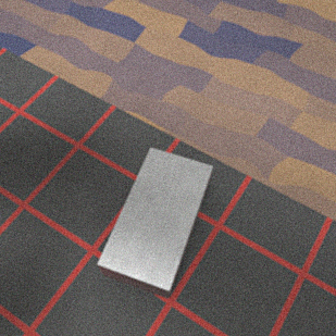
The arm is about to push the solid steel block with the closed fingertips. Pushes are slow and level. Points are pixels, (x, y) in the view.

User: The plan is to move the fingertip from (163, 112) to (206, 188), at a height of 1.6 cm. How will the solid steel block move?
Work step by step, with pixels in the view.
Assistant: In the view, it goes mostly down.
The center of mass is at (159, 219).
The push's line passes right of the center of mass.
Pushing down, right of the center of mass, turns it clockwise.
Answer: It slides, and turns clockwise by about 20° (seen from above).
